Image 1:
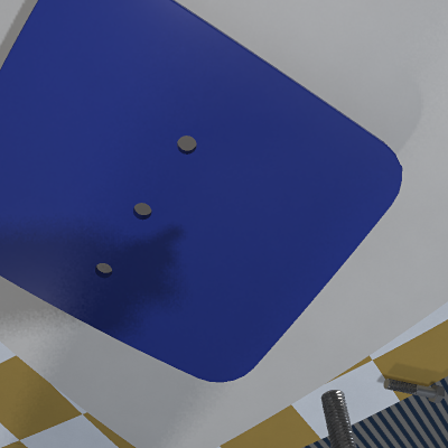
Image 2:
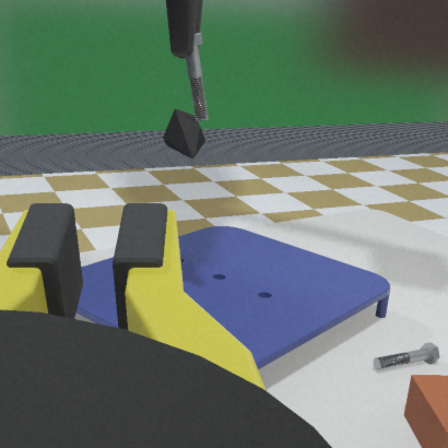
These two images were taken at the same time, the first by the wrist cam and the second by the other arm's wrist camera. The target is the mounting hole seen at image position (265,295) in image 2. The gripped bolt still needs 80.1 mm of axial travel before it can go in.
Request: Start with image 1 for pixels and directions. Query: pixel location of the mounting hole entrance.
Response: (186,145)
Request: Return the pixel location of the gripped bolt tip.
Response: (332,395)
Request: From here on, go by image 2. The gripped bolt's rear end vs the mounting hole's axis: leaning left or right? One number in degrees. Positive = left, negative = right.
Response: 11
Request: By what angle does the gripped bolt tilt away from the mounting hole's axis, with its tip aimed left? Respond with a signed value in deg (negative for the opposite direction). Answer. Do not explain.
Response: -11
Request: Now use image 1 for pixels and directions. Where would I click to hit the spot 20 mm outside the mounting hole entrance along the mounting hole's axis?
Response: (183,169)
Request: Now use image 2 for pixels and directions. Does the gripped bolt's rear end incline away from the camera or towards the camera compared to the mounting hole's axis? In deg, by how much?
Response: 0°
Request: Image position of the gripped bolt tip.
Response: (202,119)
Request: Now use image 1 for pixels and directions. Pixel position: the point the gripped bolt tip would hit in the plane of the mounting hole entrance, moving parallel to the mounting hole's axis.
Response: (286,222)
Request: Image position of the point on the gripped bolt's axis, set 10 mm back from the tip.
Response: (341,435)
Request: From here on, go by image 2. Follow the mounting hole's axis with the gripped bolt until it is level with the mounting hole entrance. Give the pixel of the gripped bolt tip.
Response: (192,319)
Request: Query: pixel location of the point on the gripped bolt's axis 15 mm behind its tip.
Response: (195,77)
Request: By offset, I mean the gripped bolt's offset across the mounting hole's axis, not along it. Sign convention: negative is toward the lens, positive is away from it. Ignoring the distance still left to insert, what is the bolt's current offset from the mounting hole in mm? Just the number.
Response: -29
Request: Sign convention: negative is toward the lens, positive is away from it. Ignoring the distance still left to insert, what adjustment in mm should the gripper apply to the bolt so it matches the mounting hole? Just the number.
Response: 29
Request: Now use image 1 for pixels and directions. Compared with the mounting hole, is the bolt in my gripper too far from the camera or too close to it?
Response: It's too far from the camera.
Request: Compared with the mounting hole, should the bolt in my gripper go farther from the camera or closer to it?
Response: It should go closer to the camera.
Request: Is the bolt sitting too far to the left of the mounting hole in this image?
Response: No
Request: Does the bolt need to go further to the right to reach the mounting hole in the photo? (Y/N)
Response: N
